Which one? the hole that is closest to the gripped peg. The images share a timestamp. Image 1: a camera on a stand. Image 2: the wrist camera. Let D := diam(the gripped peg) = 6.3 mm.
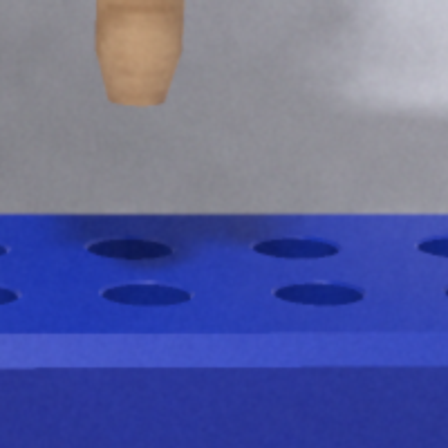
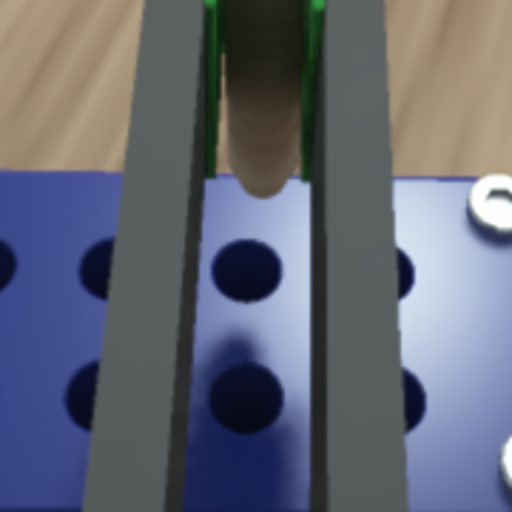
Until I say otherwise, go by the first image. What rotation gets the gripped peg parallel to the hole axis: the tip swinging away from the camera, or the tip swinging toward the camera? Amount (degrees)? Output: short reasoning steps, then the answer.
If it were straight, the gripped peg would be seen about 77° from end-on
It's seen about 80° from end-on
Its tail end leans 80 - 77 = 3° away from the camera, so its tip points toward the camera
Answer: away, 3°

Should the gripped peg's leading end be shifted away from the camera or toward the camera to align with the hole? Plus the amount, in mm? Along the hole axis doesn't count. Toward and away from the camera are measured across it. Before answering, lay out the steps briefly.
The first image: tip at (136, 100), hole at (146, 292)
The second image: tip at (262, 178), hole at (246, 270)
Let g be the gap along the axis, d the offset away from the first image's camera, and s the offset to the right in the first image
s ≈ -1.1 mm
In the first image it looks 13.9 mm out along the axis: 0.96 g + 0.27 d = 13.9
In the second image it looks 8.0 mm out along the axis: 0.51 g - 0.86 d + 0.08 s = 8.0
Solving: g = 14.7 mm, d = -0.7 mm
Answer: away, 0.7 mm
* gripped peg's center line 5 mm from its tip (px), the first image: (139, 32)
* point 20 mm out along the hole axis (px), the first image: (154, 26)
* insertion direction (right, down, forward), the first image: [-0.01, 0.94, 0.33]
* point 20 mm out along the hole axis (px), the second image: (250, 147)
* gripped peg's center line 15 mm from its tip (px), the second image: (263, 79)
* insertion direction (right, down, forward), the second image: [-0.02, 0.72, 0.69]
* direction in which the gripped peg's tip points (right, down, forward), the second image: [0.00, 0.69, 0.72]
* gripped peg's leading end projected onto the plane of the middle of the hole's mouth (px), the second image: (259, 265)
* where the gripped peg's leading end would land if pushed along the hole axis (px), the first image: (131, 294)

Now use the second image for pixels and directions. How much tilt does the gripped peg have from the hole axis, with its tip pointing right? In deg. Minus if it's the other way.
+1
